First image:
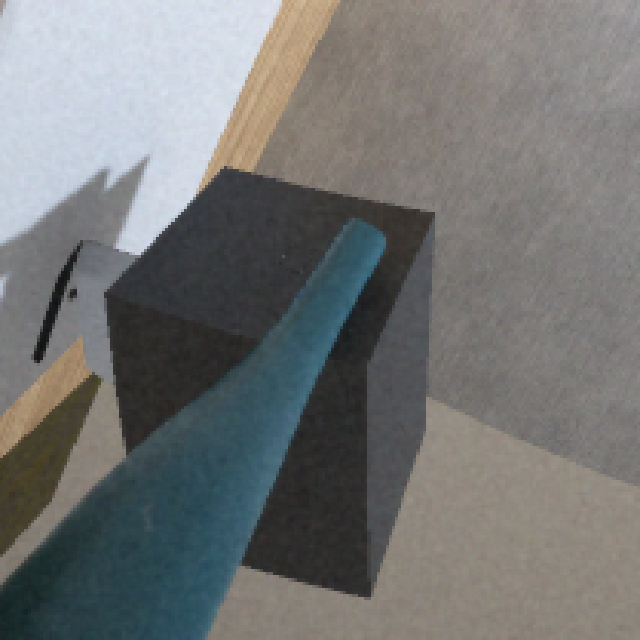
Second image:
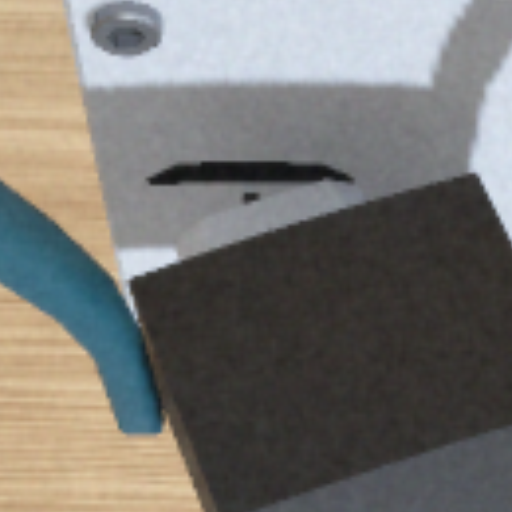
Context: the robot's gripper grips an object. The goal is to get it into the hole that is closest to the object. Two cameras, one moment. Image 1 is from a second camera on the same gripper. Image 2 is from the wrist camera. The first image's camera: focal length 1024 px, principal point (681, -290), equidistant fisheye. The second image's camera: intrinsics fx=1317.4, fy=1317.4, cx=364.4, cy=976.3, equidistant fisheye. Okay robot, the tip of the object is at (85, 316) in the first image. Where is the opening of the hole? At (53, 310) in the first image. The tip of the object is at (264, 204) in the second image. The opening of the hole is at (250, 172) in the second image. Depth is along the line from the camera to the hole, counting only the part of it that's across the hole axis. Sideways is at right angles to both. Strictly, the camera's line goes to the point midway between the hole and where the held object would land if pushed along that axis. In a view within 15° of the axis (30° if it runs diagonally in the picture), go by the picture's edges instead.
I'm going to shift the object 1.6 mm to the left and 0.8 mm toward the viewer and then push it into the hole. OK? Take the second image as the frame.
No. Tilt the object's back end 21° to the left, pivoting on its tip. Twist it 2° clockwise, as seen from its back end. Then make that move, and slide it straight in.
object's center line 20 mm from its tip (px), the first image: (244, 367)
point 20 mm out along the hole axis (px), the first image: (201, 408)
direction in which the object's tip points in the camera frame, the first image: [-0.99, -0.13, -0.02]
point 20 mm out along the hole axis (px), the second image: (245, 334)
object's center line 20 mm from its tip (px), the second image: (333, 359)
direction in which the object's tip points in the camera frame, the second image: [-0.36, -0.93, -0.03]
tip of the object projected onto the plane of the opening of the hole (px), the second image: (265, 177)
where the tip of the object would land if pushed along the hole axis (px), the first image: (59, 298)

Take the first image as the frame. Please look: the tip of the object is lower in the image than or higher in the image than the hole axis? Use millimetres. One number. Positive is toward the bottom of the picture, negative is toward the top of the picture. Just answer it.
-1.7

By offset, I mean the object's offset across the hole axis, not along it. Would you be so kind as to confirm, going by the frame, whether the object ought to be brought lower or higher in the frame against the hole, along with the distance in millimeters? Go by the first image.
Lower, 1.7 mm
